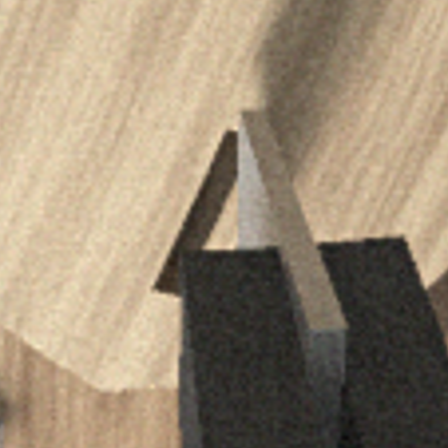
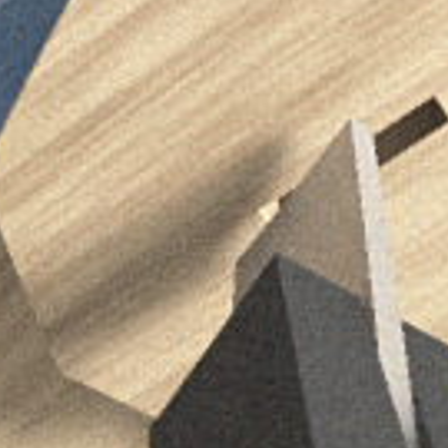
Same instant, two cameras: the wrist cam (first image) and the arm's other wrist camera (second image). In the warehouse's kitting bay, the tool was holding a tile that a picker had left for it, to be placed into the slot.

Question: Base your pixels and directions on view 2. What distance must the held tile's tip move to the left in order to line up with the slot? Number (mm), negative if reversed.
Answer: -7.3
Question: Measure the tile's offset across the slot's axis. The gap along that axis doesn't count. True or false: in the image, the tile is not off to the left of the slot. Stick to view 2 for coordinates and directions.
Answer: False
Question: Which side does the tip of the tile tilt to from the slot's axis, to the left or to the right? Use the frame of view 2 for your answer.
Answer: Right
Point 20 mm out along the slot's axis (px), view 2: (373, 246)
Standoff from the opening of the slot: 5.4 mm
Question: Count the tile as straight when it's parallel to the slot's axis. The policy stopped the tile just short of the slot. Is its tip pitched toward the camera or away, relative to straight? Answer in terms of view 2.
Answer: Its tip is pitched toward the camera.
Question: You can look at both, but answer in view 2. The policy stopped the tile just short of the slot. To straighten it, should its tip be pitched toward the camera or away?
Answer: Its tip should be pitched away from the camera.
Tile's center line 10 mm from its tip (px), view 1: (259, 233)
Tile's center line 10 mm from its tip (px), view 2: (302, 246)
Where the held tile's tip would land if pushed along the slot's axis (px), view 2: (298, 178)
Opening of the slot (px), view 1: (203, 216)
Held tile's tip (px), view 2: (300, 198)
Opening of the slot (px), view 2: (355, 166)
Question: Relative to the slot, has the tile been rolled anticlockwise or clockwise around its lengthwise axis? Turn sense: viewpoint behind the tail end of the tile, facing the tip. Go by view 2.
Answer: Anticlockwise
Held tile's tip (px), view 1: (250, 199)
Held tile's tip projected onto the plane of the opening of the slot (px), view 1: (244, 179)
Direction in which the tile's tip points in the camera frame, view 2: [0.07, -0.56, 0.83]
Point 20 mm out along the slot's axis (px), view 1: (221, 300)
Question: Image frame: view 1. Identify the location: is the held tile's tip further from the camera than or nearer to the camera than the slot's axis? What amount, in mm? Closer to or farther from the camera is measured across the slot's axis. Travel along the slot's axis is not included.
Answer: Nearer, 4.0 mm
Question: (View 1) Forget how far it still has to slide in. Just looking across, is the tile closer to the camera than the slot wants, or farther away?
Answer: closer
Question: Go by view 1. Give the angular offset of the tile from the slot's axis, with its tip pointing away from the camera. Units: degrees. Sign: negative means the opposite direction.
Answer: +6
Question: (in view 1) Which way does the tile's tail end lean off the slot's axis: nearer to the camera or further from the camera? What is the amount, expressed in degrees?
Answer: Nearer, 6°
